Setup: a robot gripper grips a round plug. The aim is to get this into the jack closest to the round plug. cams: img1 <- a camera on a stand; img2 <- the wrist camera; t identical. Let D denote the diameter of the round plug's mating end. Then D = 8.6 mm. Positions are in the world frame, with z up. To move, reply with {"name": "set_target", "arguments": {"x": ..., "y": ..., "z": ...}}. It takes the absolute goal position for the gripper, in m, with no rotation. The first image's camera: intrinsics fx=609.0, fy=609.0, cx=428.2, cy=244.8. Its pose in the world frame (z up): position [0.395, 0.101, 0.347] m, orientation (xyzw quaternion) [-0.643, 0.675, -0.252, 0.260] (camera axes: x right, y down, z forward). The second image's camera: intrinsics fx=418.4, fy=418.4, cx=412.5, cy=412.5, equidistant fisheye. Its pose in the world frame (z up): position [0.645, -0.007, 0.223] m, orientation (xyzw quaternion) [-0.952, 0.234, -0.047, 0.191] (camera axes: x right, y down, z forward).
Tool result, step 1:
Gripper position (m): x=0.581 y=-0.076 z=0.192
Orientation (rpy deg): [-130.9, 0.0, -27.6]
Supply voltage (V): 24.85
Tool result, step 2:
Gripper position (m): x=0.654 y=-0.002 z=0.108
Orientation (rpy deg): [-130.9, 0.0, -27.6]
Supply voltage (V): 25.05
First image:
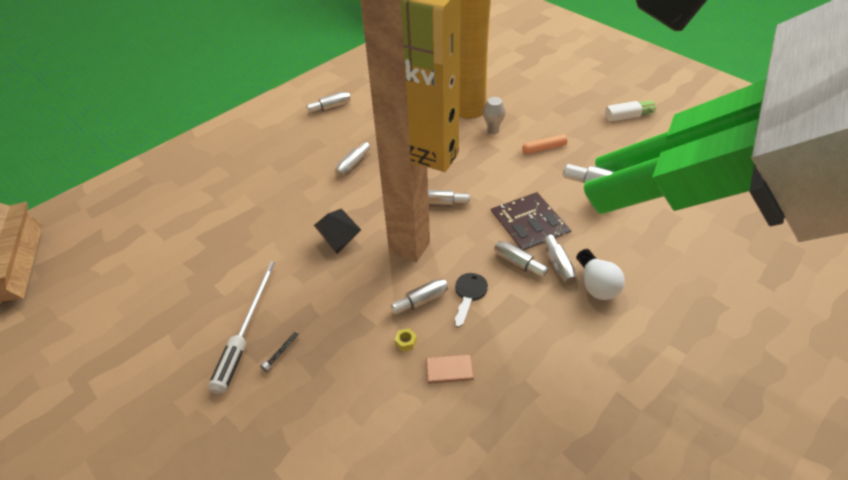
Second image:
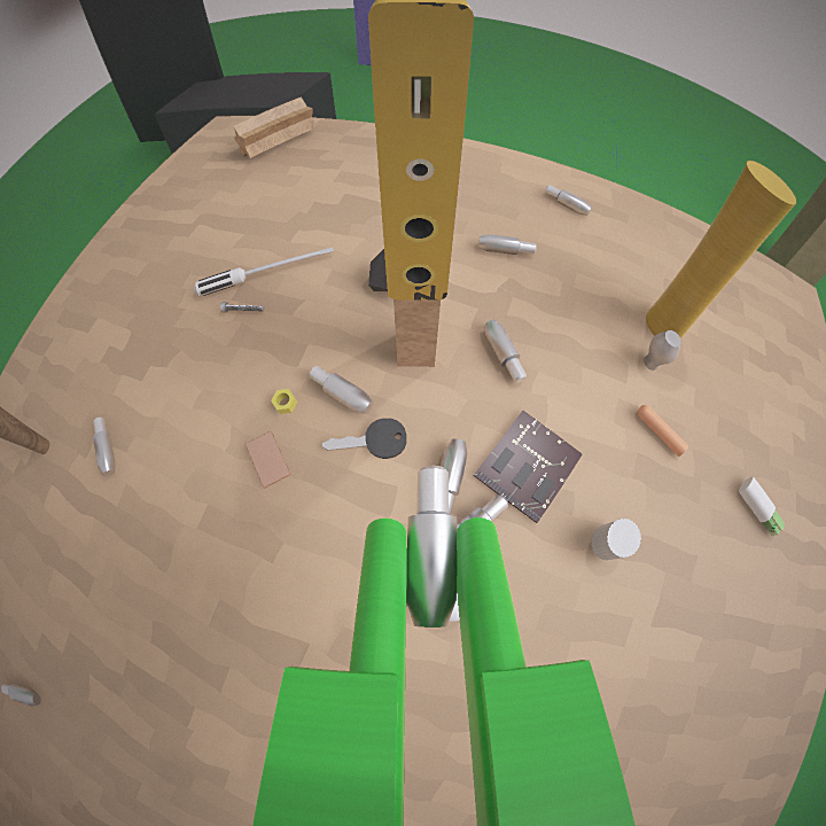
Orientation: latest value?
[-130.9, 0.0, -27.6]
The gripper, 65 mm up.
{"name": "set_target", "arguments": {"x": 0.654, "y": -0.002, "z": 0.173}}
